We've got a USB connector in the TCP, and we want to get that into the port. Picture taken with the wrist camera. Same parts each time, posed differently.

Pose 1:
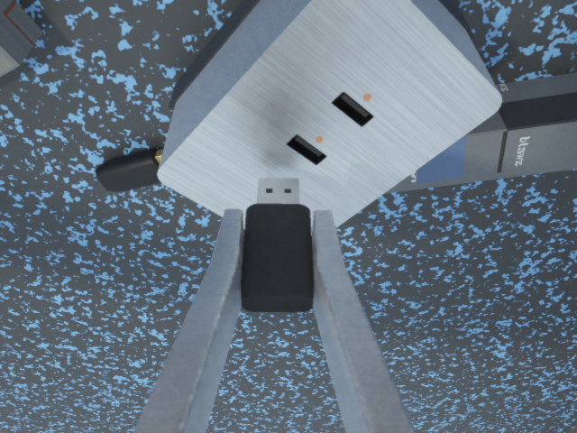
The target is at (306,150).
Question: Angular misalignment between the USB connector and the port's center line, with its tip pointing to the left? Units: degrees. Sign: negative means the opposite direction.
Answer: 0

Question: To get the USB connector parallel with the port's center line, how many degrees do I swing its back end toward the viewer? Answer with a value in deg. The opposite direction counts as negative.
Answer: 0

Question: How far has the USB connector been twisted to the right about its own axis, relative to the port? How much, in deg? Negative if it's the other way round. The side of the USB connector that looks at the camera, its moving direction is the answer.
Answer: -40

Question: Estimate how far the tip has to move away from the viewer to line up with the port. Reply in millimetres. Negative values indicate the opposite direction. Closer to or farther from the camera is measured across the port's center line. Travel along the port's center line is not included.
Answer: -8

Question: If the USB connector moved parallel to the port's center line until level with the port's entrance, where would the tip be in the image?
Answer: (278,171)

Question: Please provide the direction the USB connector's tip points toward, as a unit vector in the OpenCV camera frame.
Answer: [-0.01, -0.72, 0.69]

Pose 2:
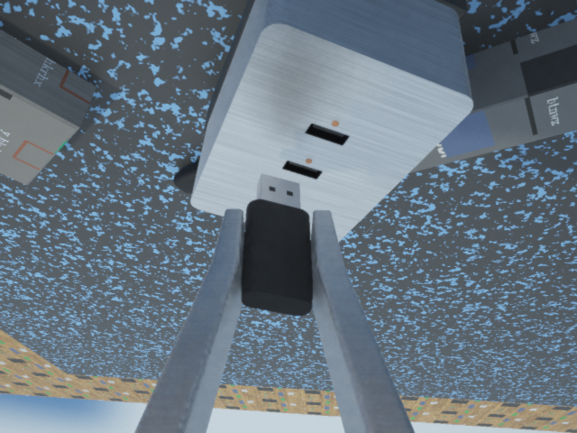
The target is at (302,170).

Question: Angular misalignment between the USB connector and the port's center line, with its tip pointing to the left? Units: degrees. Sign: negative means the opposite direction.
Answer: +4

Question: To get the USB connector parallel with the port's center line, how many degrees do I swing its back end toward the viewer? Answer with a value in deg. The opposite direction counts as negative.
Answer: -11

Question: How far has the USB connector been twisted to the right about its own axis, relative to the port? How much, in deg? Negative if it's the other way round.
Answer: -2

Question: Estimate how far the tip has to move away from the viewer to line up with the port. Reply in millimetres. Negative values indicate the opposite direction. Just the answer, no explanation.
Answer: +6

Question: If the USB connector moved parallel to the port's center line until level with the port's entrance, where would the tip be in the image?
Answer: (281,155)

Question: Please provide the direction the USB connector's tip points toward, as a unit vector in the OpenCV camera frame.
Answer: [-0.01, -0.72, 0.69]

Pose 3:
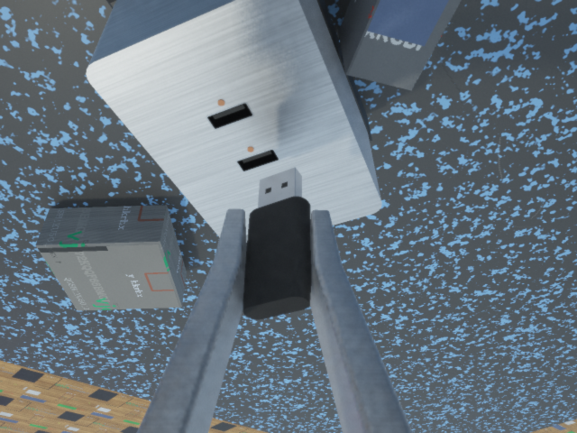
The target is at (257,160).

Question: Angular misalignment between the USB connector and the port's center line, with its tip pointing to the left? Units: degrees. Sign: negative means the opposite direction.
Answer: -2

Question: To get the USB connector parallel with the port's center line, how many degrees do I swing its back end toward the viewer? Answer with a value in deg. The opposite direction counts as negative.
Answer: +3

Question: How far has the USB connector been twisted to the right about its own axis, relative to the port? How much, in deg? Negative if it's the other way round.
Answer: -6

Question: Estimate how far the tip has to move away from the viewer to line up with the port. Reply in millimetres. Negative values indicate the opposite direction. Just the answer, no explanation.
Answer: +2

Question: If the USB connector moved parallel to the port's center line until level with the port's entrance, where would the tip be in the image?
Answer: (280,155)

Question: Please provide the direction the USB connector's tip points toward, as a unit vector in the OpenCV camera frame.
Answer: [0.02, -0.79, 0.62]

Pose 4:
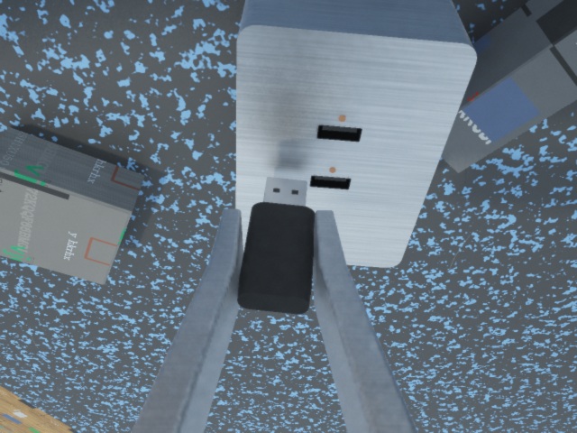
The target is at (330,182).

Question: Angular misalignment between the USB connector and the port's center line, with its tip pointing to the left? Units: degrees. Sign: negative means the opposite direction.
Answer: -2

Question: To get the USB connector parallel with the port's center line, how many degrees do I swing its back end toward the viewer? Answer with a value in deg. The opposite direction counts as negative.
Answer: 0

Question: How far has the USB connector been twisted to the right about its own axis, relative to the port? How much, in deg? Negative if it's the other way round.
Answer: 0

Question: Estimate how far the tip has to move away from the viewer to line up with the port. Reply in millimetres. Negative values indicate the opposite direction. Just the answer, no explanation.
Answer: +3

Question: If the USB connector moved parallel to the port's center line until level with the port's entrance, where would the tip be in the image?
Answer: (287,174)

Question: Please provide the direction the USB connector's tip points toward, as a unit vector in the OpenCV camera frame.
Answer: [0.07, -0.71, 0.70]

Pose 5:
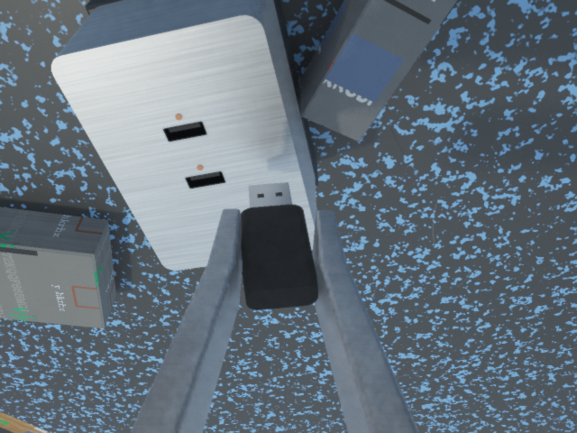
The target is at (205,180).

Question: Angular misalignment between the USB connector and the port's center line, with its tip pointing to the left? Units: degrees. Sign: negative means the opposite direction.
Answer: +6

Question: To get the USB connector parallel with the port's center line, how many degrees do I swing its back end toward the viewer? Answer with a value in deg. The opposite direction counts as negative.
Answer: -3

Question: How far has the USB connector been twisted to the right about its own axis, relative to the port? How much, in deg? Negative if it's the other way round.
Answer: +11

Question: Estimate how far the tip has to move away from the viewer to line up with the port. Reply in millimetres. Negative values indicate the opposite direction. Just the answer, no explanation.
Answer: +8

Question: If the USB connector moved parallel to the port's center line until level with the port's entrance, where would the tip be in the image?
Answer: (269,169)

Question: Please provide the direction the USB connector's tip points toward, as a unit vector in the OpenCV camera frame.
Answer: [-0.10, -0.64, 0.76]

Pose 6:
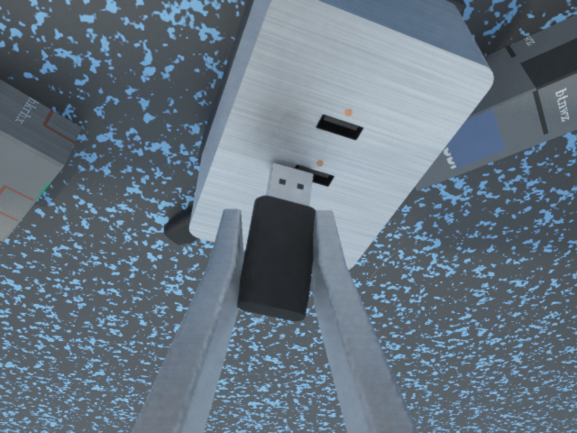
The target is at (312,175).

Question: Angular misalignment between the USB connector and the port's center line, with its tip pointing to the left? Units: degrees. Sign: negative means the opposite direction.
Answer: -8

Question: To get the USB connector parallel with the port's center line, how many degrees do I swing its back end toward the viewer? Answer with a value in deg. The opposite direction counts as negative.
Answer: +13

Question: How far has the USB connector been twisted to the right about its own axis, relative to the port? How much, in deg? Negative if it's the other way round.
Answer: -4

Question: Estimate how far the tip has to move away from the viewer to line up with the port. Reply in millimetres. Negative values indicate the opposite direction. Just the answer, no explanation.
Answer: +3

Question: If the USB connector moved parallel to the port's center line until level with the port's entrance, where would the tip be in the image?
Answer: (291,169)

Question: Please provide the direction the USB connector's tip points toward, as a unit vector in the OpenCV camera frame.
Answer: [0.12, -0.85, 0.51]

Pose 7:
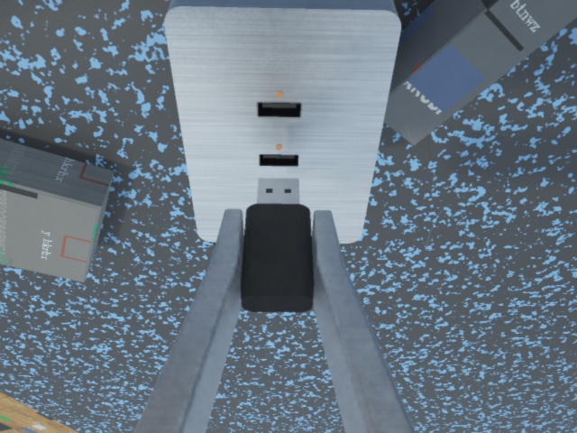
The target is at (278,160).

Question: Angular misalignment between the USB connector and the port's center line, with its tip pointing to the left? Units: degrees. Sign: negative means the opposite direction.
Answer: 0

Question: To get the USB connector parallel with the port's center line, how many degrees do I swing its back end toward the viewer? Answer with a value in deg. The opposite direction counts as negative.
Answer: 0

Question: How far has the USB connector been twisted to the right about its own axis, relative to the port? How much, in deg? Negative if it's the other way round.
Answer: 0

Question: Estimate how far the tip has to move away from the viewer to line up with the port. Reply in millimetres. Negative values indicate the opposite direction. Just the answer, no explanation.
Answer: 0

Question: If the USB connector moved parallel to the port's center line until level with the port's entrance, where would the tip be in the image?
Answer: (278,160)

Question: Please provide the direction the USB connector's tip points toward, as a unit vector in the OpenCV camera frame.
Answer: [-0.01, -0.72, 0.69]

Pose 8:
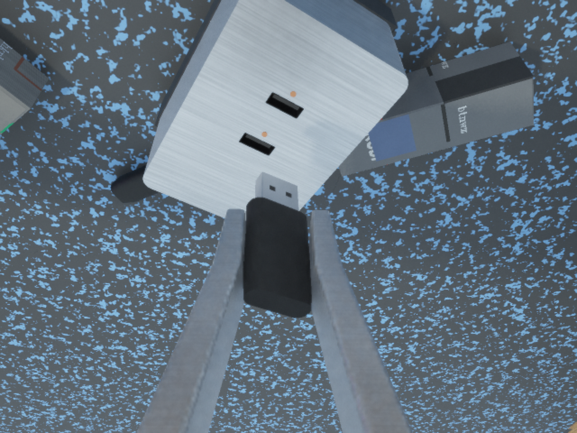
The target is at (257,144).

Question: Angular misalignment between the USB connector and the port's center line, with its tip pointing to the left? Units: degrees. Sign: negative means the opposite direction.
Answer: +1

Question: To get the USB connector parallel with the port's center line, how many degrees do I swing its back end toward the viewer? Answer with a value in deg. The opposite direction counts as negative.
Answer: +1

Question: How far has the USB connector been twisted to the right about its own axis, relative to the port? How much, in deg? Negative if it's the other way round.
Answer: -2

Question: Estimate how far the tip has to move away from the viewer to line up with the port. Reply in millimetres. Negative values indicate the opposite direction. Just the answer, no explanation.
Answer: +9

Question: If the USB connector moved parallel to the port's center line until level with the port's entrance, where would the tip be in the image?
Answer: (277,124)

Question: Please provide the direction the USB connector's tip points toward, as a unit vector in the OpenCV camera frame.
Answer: [-0.02, -0.72, 0.69]
